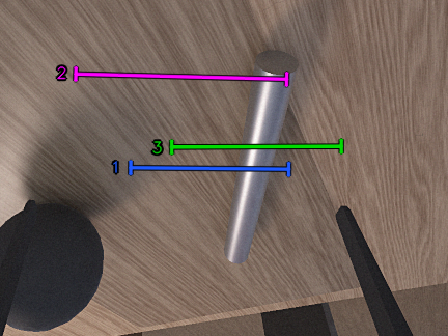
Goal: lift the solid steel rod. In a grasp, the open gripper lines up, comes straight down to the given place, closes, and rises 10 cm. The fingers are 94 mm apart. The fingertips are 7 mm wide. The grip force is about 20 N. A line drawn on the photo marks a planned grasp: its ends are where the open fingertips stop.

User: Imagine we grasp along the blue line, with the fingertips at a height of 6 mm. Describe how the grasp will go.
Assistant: It's held firmly, and lifts cleanly.
